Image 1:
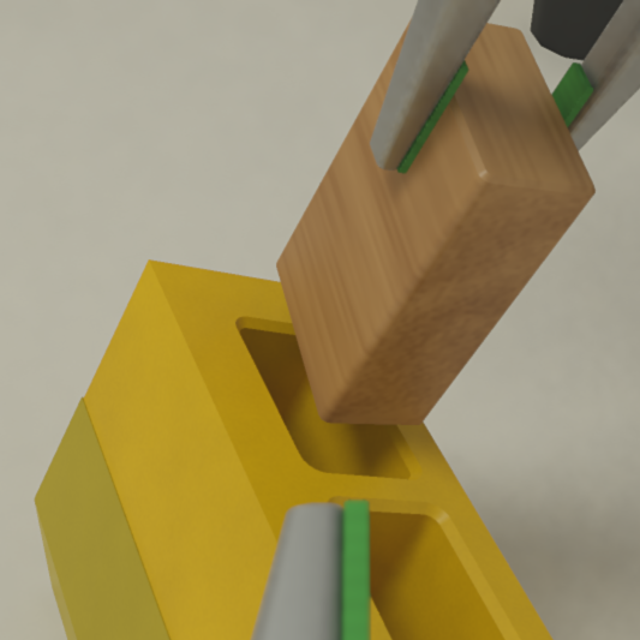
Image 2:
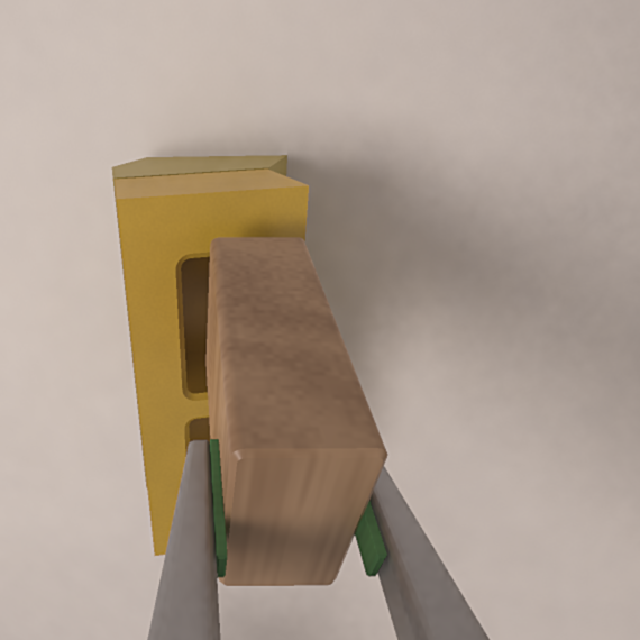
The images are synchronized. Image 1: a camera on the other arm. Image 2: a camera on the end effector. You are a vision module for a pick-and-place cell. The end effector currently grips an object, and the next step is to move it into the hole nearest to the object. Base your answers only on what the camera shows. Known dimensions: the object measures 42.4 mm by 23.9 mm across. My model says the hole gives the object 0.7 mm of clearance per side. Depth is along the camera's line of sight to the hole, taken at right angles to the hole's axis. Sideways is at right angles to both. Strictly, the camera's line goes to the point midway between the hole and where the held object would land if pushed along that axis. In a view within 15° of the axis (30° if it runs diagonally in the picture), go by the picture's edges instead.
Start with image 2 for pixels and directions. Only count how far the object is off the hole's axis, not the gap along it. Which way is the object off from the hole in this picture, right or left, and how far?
Right, 9.2 mm

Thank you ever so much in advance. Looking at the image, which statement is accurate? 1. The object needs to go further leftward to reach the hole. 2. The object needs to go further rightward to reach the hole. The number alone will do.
1

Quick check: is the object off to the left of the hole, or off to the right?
It's off to the right.

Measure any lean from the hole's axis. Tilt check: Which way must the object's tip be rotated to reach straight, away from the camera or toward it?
The tip must be rotated 8° away from the camera.

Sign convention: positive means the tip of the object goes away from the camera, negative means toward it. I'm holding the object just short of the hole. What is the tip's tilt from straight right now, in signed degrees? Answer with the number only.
-8

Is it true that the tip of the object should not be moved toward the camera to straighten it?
Yes

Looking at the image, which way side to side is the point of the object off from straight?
Right

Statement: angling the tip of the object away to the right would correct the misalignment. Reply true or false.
false

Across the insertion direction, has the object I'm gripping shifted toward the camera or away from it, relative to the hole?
It has shifted toward the camera.

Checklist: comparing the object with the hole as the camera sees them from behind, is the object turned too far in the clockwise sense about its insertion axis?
Yes
